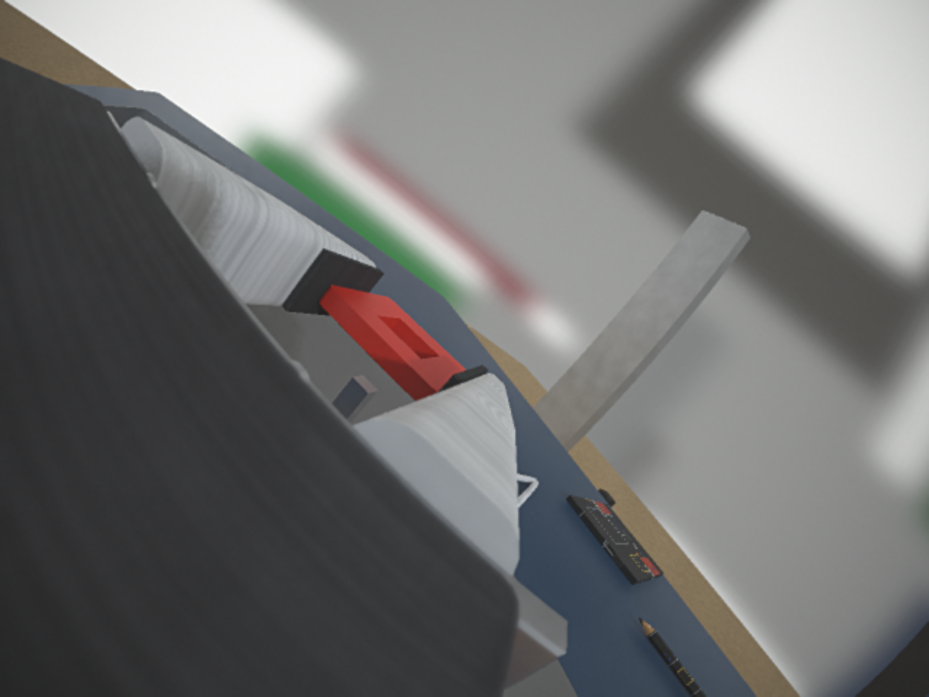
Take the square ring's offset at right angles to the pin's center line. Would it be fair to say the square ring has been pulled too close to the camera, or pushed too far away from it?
pushed
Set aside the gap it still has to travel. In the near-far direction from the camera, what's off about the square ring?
It's too far from the camera.
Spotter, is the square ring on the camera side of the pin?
No
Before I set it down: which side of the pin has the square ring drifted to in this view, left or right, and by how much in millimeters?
Right, 1 millimeter
